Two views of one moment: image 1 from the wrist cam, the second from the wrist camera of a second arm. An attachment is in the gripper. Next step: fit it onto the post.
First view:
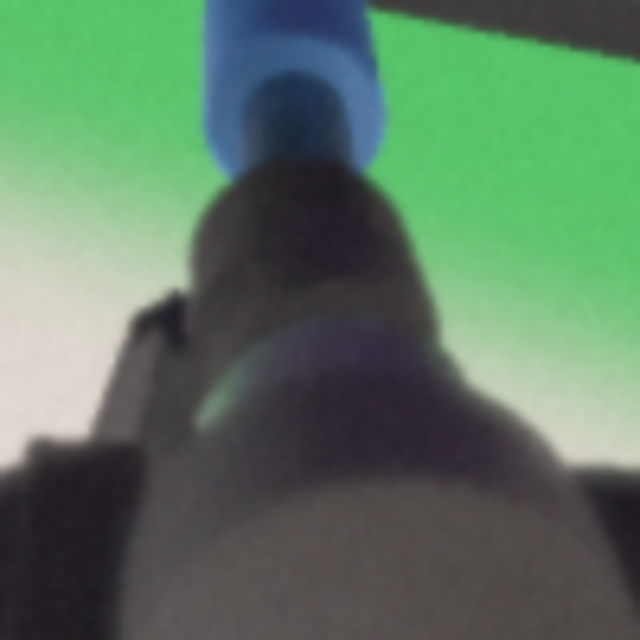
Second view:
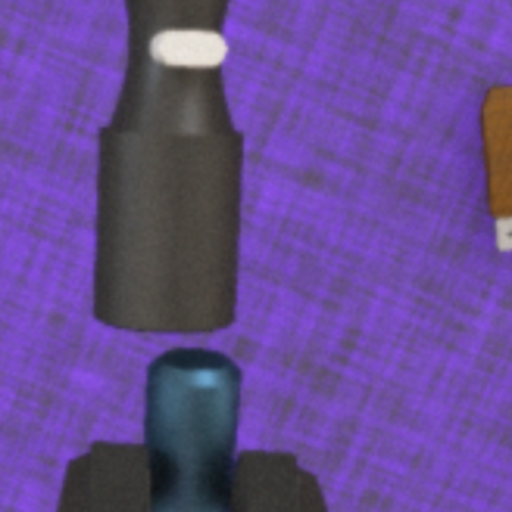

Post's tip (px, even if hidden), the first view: (316, 377)
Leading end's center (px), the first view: (300, 265)
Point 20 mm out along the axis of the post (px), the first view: (327, 513)
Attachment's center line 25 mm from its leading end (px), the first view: (322, 377)
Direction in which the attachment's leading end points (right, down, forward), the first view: [-0.03, -0.05, 1.00]
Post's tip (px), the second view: (195, 359)
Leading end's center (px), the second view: (164, 319)
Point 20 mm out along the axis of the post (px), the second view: (207, 150)
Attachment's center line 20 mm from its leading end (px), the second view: (172, 117)
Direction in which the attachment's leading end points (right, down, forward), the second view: [-0.03, 1.00, 0.05]
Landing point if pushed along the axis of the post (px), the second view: (163, 331)
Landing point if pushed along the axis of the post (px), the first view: (299, 257)

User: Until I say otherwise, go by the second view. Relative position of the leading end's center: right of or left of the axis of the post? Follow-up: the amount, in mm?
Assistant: 3.2 mm left

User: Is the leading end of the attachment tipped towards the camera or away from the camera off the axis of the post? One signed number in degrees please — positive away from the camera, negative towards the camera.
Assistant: -6.8

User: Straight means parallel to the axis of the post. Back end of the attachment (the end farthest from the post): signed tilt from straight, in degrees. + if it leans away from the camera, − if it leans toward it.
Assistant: 6.8°

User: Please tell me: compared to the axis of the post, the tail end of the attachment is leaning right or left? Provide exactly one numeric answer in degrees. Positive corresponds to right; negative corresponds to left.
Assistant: -0.8

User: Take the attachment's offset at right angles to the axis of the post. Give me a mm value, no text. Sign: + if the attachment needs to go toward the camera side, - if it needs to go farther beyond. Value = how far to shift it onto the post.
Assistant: 7.6

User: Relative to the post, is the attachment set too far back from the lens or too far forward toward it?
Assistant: Too far back from the lens, 7.6 mm.

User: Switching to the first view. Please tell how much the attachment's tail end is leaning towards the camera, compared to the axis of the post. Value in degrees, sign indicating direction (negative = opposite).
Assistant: +6.7

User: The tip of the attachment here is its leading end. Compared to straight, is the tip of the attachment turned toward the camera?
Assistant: No

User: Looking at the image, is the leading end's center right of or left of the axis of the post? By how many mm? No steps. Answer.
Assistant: 0.4 mm left
